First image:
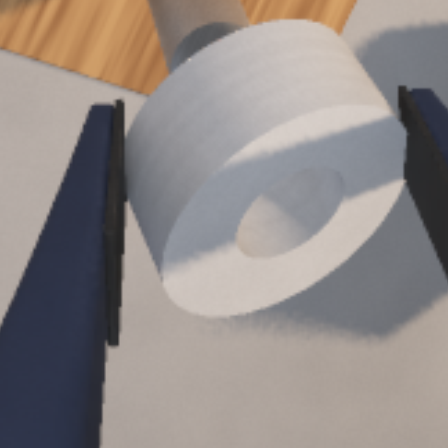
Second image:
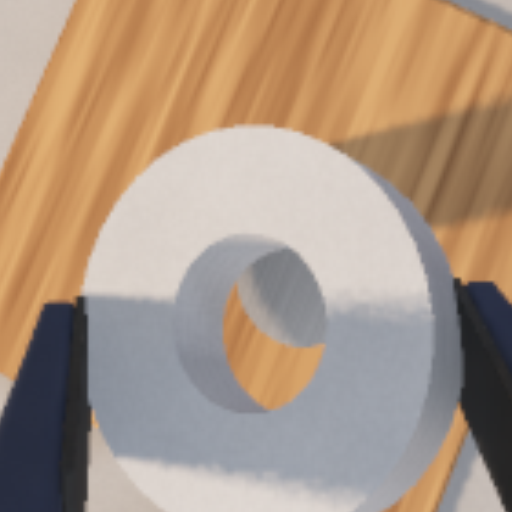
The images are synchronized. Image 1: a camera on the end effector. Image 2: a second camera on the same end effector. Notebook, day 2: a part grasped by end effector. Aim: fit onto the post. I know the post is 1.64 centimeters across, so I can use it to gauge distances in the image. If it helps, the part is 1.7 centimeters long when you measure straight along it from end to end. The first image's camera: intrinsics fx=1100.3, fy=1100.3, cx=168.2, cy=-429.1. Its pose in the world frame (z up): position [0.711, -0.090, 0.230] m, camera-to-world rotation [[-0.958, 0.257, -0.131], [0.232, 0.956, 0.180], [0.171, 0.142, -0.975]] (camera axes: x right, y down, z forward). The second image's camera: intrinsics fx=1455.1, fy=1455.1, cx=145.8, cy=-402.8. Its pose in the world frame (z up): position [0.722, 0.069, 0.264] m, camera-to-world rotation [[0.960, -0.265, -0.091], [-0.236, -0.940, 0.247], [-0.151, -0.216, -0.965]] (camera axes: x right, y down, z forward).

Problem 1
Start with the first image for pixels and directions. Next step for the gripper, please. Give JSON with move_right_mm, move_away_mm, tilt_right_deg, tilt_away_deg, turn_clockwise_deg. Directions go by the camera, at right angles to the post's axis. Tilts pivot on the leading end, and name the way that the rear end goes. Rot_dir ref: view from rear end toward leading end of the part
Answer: {"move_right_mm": -0.5, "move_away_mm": 1.8, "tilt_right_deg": -8, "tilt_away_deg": -20, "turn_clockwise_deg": 0}
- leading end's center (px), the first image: (239, 120)
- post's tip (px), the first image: (216, 66)
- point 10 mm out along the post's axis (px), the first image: (229, 102)
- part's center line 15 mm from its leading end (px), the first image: (286, 204)
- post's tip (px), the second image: (299, 278)
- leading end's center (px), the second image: (293, 330)
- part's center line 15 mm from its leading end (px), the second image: (252, 321)
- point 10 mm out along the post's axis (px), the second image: (295, 297)
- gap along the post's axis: 17 mm
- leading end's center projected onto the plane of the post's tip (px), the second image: (300, 294)
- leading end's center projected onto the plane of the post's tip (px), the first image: (216, 56)
